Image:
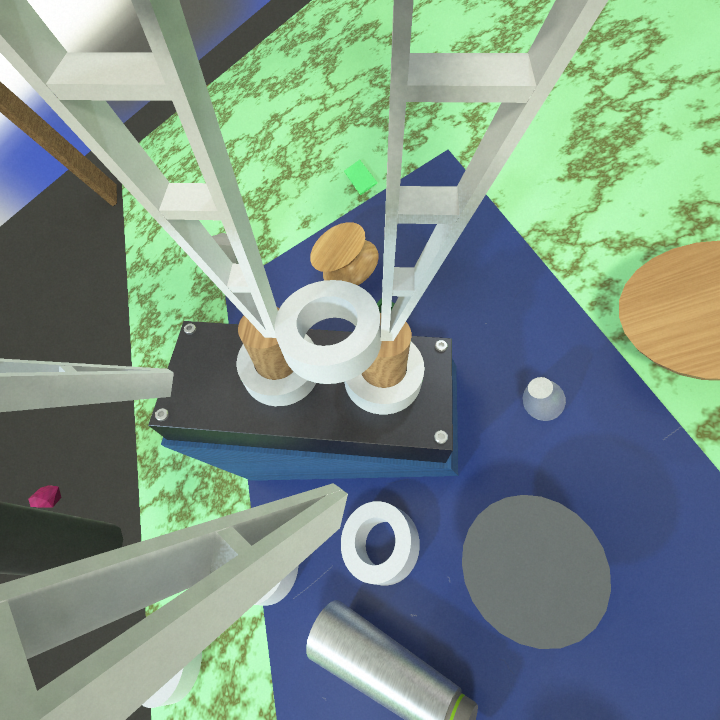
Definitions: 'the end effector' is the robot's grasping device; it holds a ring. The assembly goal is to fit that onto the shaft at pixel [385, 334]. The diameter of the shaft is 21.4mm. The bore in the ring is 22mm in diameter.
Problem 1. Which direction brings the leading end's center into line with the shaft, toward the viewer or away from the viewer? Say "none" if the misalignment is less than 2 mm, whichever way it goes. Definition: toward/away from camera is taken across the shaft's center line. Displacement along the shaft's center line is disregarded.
away

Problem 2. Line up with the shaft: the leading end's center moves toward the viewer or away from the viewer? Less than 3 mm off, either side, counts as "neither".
away

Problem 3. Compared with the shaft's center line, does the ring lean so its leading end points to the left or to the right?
right

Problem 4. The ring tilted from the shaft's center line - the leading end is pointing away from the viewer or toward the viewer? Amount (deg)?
toward, 4 degrees

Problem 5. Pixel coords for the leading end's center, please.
(331, 340)

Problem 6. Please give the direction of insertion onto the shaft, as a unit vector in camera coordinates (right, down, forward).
[0.02, 0.48, 0.88]

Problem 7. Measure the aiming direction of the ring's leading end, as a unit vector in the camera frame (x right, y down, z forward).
[0.08, 0.53, 0.85]

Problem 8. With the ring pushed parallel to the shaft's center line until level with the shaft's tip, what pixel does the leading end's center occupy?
(333, 352)
